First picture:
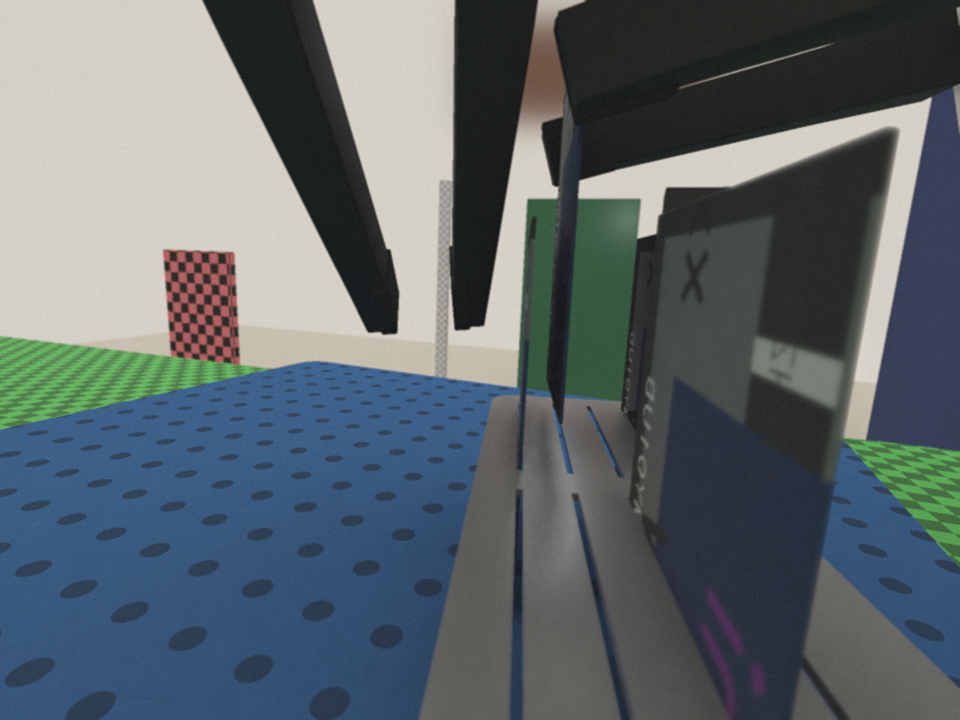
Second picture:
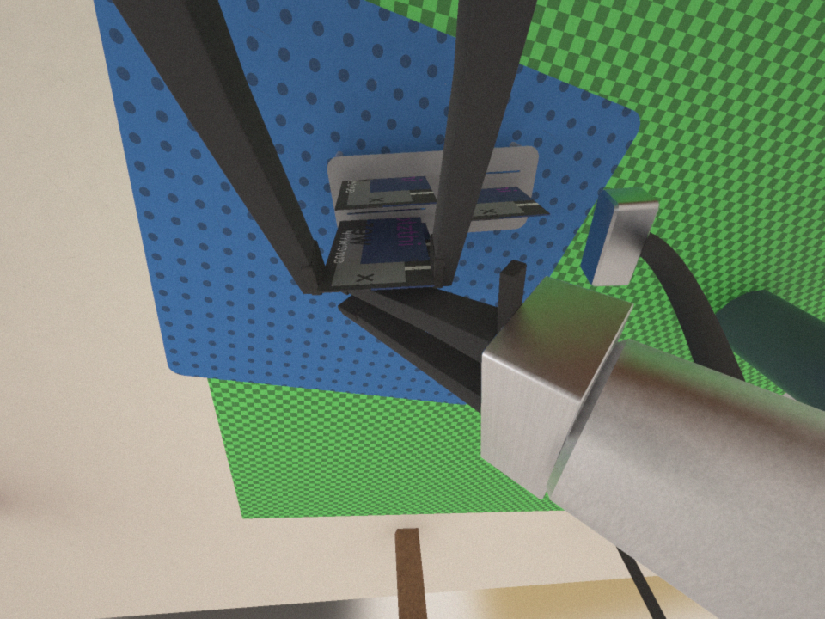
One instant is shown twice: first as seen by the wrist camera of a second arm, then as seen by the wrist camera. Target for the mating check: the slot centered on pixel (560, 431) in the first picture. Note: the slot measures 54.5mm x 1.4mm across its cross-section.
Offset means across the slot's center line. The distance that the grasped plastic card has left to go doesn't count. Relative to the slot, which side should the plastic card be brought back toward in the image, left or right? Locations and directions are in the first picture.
Right

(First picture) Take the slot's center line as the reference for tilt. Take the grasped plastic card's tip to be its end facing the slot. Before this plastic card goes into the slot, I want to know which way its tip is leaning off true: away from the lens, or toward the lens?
Toward the lens

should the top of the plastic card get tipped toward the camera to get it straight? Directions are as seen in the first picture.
yes

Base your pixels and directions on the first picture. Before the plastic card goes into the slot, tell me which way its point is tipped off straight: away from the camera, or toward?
Toward

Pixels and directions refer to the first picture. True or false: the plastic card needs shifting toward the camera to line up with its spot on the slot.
True
